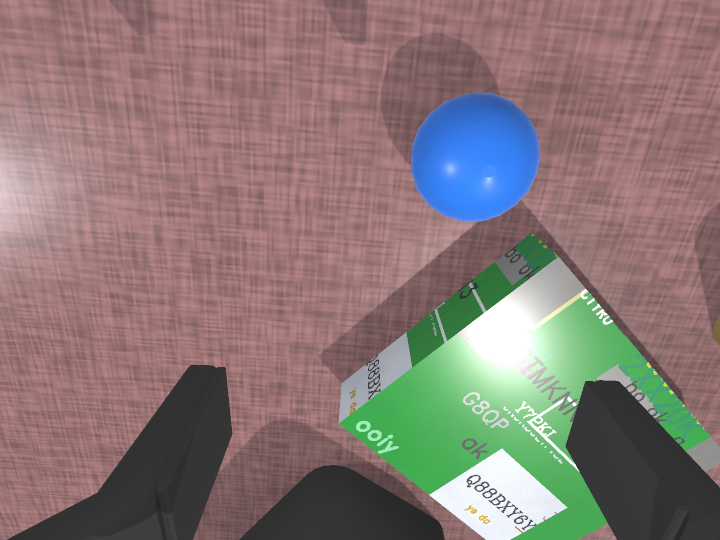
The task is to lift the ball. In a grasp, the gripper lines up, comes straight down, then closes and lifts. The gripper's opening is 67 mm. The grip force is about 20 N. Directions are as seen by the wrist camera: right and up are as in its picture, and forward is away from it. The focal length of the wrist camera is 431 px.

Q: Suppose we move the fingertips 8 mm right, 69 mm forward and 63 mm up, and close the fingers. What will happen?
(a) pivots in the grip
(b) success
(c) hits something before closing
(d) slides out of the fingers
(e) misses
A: c

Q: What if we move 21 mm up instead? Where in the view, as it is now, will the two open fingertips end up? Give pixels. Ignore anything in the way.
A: (227, 290) and (571, 303)

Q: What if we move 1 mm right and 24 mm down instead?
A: (234, 524) and (578, 536)

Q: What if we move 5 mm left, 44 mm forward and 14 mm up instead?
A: (256, 309) and (481, 318)

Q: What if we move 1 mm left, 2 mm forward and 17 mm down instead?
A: (229, 481) and (566, 493)

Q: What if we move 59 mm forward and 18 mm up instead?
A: (283, 293) and (485, 301)

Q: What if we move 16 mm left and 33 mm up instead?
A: (146, 230) and (491, 244)

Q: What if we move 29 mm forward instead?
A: (263, 367) and (519, 377)
